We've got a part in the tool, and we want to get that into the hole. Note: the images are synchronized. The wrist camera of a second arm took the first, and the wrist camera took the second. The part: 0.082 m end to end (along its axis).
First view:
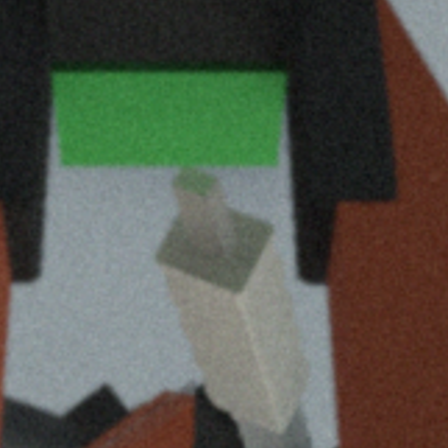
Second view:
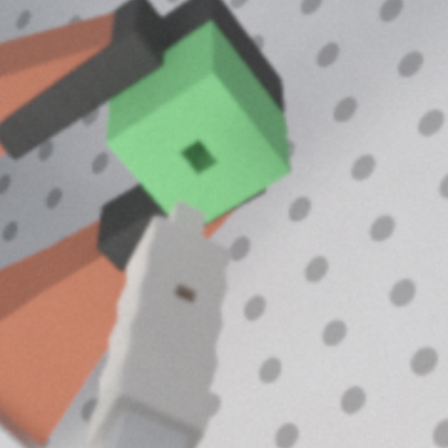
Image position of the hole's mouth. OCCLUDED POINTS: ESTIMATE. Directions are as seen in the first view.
(169, 84)

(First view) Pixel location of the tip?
(194, 180)

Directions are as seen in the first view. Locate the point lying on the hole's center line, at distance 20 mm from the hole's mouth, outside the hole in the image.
(168, 210)

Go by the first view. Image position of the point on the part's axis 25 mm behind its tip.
(234, 305)

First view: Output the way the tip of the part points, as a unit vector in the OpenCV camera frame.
[-0.19, -0.63, -0.75]

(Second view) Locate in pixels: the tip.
(187, 214)

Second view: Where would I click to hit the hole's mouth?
(199, 157)

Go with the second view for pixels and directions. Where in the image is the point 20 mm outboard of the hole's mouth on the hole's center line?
(200, 254)

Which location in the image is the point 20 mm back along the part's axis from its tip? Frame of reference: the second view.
(171, 298)

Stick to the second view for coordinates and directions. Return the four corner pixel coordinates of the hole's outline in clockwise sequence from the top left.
(179, 152), (199, 140), (218, 163), (199, 175)

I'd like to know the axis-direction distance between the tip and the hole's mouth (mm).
14.4

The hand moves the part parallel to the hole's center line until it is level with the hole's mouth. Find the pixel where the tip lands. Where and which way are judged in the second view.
(187, 146)

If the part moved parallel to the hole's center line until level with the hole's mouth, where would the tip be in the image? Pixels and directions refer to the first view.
(196, 87)

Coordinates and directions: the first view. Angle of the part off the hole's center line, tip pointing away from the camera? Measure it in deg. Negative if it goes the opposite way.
-1

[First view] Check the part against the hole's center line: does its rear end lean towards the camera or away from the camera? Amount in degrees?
1 degree away

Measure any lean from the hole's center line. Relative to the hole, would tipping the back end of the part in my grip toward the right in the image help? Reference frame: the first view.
No

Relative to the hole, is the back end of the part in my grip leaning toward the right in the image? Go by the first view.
Yes

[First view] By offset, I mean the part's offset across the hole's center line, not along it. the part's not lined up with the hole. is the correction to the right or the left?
to the left

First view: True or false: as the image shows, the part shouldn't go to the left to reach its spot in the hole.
False

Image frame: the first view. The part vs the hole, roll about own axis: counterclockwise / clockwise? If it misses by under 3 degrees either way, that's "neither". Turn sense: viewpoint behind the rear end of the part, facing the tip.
counterclockwise

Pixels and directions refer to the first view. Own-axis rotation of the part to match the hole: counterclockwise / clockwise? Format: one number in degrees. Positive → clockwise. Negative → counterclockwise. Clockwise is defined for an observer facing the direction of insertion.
28

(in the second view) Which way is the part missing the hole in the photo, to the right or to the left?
It's missing it to the left.

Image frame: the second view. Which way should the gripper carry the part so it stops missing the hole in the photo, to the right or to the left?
It should carry it to the right.

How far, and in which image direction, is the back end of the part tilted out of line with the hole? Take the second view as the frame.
5° to the left

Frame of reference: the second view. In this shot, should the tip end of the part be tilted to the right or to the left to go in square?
It should be tilted to the left.
